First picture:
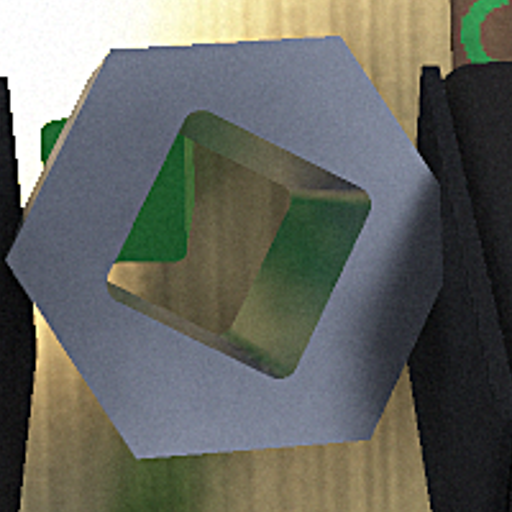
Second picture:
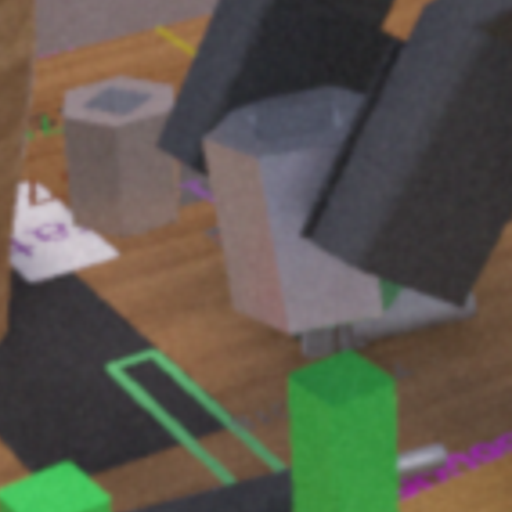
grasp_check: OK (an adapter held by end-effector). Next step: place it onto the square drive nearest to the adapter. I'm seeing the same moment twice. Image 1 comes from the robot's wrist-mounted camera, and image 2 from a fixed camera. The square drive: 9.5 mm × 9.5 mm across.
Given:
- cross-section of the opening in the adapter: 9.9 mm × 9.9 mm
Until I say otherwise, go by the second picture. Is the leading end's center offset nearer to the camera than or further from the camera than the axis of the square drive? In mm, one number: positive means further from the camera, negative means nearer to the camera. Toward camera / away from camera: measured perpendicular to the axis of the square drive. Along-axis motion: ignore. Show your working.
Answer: Leading end at (326, 292), square drive at (341, 377)
Gap along the axis ≈ 8.6 mm
Pushed straight on, it lands at (328, 355)
Its miss has a component of 22.6 px further from the camera
Scale that way ≈ 4.32 px/mm
Offset = 22.6 / 4.32 = 5.2 mm
Answer: 5.2
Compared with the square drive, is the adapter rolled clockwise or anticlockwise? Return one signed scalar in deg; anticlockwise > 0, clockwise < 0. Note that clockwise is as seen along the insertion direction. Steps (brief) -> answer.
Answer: Across its leading end, its midline runs from (240, 310) to (411, 275)
Matched to the square drive, that would run from (254, 324) to (395, 262)
So it's rolled about 28° clockwise
Answer: -28
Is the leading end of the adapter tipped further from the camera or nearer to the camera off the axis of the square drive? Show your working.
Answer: Leading end at (326, 292)
20 mm back along its center line: (299, 137)
If it were straight, that would be at (319, 140)
The difference has a component of 5.3 px further from the camera
At about 3.66 px/mm, that's 5.3 / 3.66 = 1.4 mm
Its tail end leans asin(1.4 / 20) = 4° that way, so its leading end points nearer to the camera
Answer: Nearer
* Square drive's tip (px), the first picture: (113, 191)
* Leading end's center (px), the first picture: (188, 229)
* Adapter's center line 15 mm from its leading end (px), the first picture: (220, 238)
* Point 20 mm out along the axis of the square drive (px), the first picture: (90, 215)
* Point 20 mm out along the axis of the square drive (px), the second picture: (334, 226)
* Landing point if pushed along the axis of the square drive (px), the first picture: (190, 217)
